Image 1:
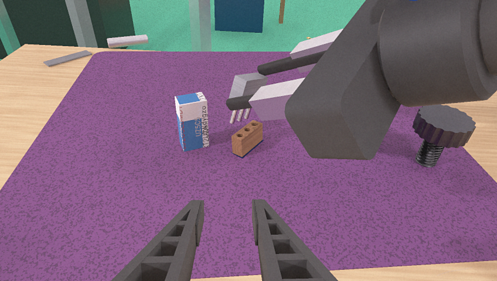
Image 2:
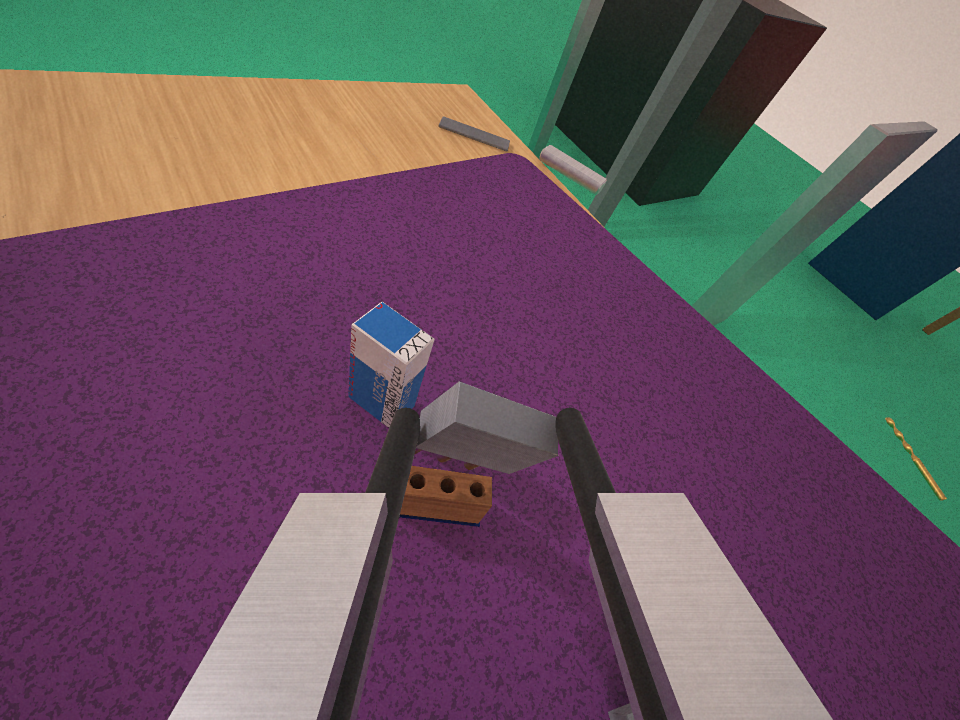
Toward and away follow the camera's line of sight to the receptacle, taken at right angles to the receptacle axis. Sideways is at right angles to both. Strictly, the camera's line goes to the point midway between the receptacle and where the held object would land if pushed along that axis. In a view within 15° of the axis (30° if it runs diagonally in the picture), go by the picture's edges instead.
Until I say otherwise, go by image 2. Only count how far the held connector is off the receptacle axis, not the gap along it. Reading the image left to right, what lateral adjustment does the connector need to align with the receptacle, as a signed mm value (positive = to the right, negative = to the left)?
+7.1 mm
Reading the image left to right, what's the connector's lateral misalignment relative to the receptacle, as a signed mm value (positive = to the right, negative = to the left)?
-7.1 mm
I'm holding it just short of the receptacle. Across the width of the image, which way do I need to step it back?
To the right.
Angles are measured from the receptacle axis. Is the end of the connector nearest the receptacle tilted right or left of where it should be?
left
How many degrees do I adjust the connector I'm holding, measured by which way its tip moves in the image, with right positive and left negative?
18.6°
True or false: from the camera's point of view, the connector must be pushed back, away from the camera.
False
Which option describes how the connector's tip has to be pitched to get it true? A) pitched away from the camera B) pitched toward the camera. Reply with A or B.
B
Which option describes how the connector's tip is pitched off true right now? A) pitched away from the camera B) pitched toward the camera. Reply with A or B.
A
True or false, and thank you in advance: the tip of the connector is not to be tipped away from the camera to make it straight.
True
